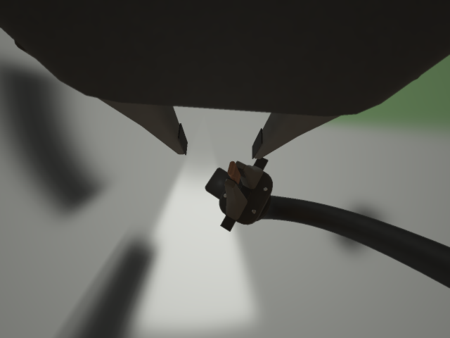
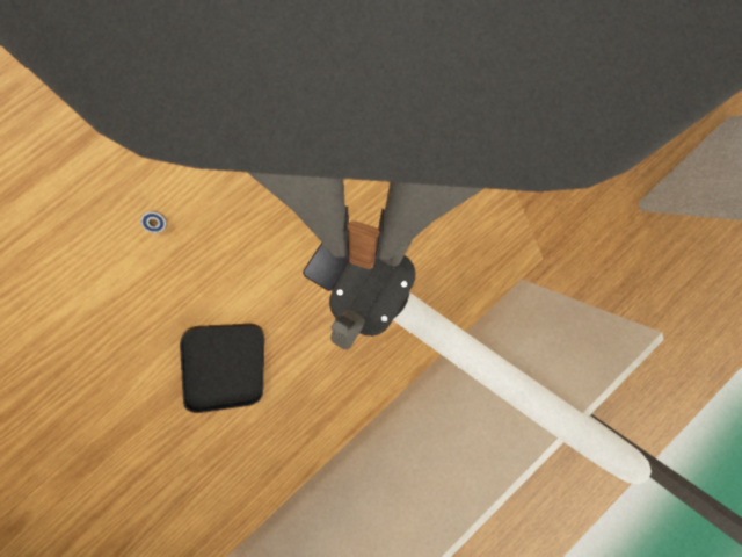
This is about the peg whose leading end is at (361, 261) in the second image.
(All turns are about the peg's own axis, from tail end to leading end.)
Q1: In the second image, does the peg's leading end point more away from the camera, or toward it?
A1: away
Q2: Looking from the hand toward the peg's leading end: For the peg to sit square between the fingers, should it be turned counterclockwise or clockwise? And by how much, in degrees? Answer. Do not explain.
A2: 15° counterclockwise
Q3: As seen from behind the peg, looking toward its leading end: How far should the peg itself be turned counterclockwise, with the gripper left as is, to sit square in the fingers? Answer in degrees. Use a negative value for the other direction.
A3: 15
